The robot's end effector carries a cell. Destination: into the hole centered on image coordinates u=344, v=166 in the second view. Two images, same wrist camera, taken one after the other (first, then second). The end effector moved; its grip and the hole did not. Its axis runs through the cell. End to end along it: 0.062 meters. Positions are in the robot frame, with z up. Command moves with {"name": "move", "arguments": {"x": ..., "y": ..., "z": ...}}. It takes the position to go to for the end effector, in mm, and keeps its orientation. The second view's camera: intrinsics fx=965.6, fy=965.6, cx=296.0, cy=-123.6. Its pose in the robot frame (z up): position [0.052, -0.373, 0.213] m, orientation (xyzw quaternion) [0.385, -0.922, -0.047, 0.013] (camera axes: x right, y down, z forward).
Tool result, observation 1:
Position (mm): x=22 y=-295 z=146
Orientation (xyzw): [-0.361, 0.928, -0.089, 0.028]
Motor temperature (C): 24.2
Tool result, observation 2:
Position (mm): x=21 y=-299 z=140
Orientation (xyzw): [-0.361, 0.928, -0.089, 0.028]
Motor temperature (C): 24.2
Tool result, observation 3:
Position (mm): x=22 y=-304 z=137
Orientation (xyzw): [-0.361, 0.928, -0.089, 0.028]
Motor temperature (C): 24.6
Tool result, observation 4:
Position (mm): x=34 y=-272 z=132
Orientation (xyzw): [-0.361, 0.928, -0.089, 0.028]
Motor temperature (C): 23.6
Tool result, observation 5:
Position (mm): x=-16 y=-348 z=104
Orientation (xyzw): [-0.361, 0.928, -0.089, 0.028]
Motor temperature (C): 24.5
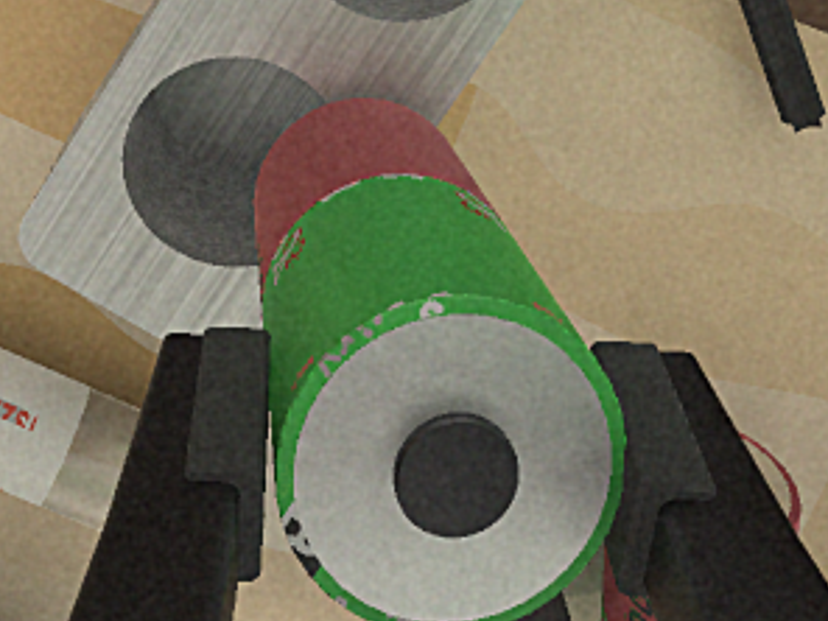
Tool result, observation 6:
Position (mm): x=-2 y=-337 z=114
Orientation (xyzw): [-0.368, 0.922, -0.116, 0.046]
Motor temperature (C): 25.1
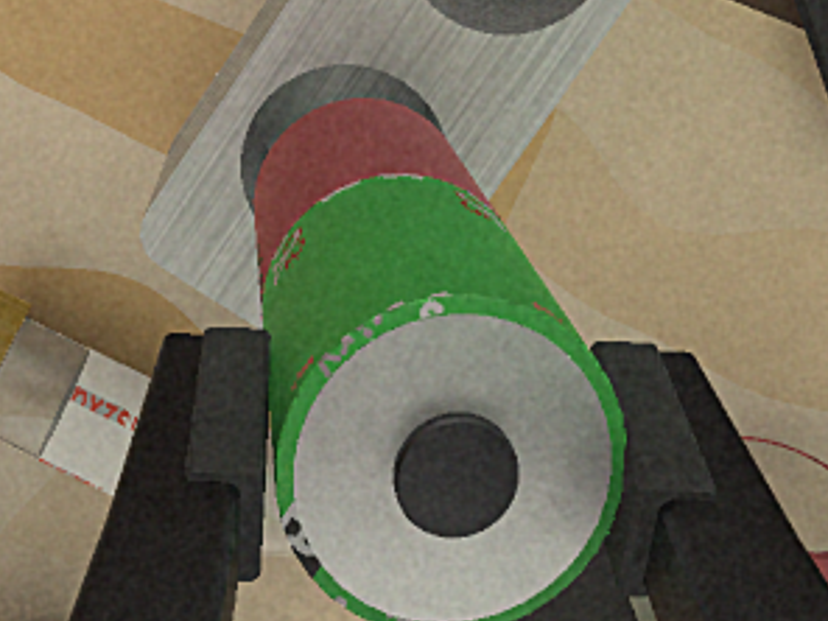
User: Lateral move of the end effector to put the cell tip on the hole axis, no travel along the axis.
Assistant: {"name": "move", "arguments": {"x": -1, "y": -336, "z": 114}}

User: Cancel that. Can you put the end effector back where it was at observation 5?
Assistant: {"name": "move", "arguments": {"x": -16, "y": -348, "z": 104}}
